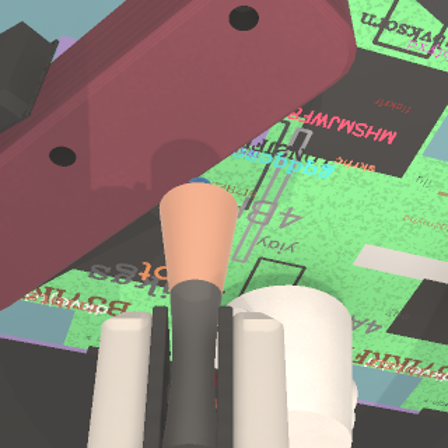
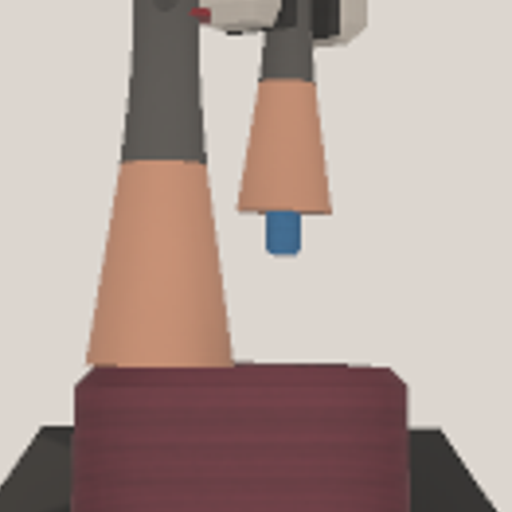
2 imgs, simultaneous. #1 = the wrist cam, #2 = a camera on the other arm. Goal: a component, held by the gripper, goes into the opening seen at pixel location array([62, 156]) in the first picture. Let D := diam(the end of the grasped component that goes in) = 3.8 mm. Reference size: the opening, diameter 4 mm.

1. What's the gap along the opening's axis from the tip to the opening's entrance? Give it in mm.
11.4 mm
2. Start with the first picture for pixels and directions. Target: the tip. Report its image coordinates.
(199, 185)
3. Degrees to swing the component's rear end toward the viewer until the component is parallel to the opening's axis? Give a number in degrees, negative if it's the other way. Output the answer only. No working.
3
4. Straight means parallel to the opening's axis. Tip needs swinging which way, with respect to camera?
Away from the camera.
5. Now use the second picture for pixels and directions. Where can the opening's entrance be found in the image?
(180, 364)
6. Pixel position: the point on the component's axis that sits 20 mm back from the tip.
(287, 72)
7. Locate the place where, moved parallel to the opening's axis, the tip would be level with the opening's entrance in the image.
(283, 363)
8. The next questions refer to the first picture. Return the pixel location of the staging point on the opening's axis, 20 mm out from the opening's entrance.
(45, 257)
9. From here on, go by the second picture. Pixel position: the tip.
(283, 254)
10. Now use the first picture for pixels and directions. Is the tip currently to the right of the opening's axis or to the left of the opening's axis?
Right
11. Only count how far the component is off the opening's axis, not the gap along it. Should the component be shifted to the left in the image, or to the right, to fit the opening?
It should be shifted to the left.
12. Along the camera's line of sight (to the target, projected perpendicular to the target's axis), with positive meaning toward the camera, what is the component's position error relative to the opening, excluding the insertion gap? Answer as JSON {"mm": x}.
{"mm": 7.7}
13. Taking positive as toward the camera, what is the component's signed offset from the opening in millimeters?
+7.7 mm
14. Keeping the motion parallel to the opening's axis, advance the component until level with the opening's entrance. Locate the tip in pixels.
(200, 130)
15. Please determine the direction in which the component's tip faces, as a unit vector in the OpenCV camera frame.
[-0.01, -0.71, 0.71]
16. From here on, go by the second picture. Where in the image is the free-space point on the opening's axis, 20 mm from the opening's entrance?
(183, 152)
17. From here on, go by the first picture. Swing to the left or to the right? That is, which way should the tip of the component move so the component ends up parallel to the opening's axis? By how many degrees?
Left, 1°
